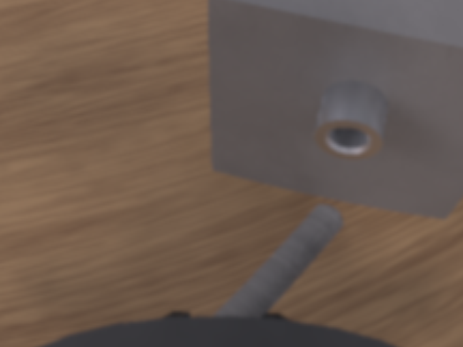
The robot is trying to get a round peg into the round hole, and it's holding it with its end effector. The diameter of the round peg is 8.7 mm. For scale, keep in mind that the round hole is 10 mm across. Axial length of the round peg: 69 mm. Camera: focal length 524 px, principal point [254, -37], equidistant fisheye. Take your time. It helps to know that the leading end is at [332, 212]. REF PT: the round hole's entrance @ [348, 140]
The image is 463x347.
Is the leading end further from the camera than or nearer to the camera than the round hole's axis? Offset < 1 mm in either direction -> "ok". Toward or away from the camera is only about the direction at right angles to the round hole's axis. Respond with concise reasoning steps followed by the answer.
Leading end at [332, 212], round hole at [348, 140]
Gap along the axis ≈ 14.0 mm
Pushed straight in, it lands at [341, 168]
Its miss has a component of 28.5 px further from the camera
Scale that way ≈ 2.03 px/mm
Offset = 28.5 / 2.03 = 14.0 mm
So: further
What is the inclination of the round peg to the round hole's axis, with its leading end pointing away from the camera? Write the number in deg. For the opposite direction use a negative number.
1
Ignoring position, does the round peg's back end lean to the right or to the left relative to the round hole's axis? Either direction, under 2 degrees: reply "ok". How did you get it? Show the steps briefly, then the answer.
Leading end at [332, 212]
30 mm back along its center line: [257, 296]
If it were straight, that would be at [308, 320]
The difference has a component of 55.7 px to the left
At about 4.3 px/mm, that's 55.7 / 4.3 = 13.0 mm
Its back end leans asin(13.0 / 30) = 26° that way, so its leading end points to the right
So: left
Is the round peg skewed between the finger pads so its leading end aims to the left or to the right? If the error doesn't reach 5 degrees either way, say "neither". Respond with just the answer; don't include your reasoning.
right
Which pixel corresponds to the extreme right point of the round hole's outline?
[367, 143]
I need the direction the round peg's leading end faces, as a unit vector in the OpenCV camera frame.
[0.65, -0.46, 0.61]
